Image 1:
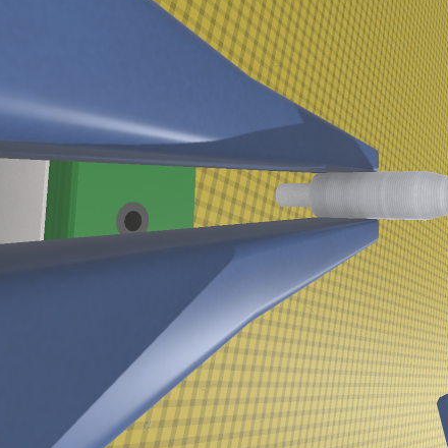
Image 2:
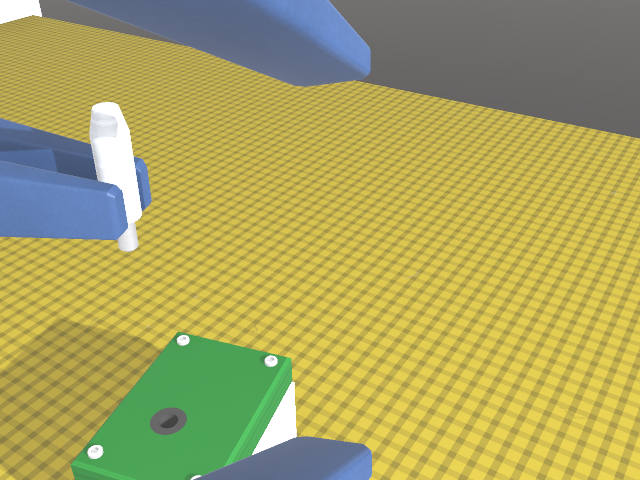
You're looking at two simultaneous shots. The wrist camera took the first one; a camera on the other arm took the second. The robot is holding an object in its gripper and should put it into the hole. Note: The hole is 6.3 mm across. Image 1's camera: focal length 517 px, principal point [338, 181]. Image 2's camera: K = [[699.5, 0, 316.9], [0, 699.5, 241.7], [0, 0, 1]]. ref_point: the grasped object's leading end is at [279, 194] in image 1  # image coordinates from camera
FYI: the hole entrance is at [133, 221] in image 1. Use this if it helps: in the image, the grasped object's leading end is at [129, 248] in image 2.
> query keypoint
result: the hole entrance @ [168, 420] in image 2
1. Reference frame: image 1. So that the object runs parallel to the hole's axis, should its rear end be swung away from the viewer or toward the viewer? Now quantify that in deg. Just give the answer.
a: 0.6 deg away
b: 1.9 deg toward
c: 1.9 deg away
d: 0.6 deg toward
b

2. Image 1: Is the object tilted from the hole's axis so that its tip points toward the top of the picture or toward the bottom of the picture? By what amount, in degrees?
up, 1.1 deg

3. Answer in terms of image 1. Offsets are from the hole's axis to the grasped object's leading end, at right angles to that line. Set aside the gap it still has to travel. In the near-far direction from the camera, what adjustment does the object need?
Move it farther from the camera.

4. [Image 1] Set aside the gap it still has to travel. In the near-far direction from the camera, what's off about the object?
It's too near the camera.

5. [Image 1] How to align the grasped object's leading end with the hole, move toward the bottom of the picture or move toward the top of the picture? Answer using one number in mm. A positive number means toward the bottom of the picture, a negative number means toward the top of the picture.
6.8

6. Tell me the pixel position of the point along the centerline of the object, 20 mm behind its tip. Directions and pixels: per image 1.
[355, 195]

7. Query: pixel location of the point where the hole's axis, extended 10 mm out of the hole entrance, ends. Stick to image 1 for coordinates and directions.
[155, 221]

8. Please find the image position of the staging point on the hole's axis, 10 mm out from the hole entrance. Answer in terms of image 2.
[164, 398]

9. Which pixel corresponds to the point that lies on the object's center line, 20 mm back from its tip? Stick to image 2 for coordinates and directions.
[118, 186]

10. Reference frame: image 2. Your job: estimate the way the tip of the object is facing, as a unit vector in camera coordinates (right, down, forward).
[-0.01, 0.83, 0.56]

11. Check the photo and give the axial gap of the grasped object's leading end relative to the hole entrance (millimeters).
60.7 mm

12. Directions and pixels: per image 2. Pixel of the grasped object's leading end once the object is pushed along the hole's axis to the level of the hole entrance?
[158, 401]

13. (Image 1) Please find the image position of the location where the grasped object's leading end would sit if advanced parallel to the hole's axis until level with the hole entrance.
[112, 198]

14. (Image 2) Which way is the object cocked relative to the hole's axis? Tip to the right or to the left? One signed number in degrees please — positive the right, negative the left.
-0.9
